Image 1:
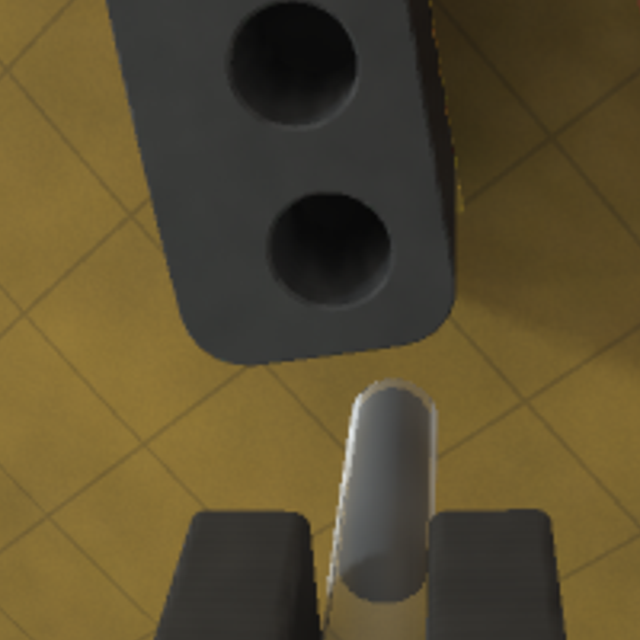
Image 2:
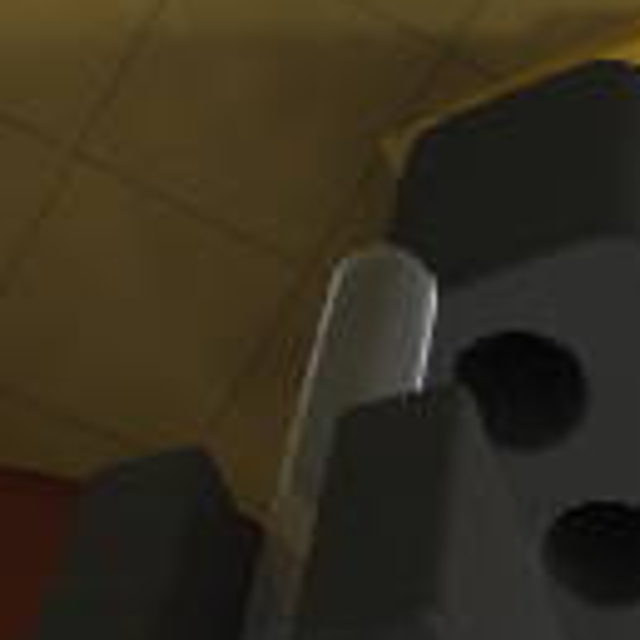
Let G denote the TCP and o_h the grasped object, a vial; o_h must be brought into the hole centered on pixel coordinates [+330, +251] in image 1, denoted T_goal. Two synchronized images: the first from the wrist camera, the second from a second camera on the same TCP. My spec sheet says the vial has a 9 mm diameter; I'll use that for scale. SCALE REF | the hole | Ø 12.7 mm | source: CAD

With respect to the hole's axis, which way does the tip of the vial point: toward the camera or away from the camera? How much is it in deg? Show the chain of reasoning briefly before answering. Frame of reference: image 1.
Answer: If it were straight, the vial would be seen about 30° from end-on
It's seen about 30° from end-on
Its rear end leans 30 - 30 = 0°
=> 0°
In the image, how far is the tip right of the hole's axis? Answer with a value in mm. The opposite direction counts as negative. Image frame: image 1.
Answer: 9.2
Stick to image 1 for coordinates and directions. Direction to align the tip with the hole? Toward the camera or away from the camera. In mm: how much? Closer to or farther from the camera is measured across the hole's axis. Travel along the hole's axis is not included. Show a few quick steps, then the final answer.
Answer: Image 1: tip at (394, 412), hole at (330, 251)
Image 2: tip at (384, 287), hole at (516, 393)
Let g be the gap along the axis, d the offset away from image 1's camera, and s the offset to the right in image 1
s ≈ 9.2 mm
In image 1 it looks 14.9 mm out along the axis: 0.39 g + 0.92 d - 0.08 s = 14.9
In image 2 it looks -7.9 mm out along the axis: 0.54 g - 0.82 d + 0.16 s = -7.9
Solving: g = 5.1 mm, d = 14.8 mm
=> toward, 14.8 mm
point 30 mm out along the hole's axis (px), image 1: (297, 389)
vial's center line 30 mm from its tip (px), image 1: (381, 586)
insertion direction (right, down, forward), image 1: [-0.03, -0.31, 0.95]
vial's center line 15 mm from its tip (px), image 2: (363, 383)
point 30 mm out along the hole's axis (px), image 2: (497, 604)
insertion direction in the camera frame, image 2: [0.00, -0.64, 0.77]
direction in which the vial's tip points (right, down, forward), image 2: [0.00, -0.64, 0.77]
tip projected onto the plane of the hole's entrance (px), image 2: (391, 257)
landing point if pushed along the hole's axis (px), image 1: (396, 388)
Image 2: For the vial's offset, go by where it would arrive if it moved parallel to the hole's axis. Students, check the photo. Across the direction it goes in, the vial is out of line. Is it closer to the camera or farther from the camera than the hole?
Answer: Closer
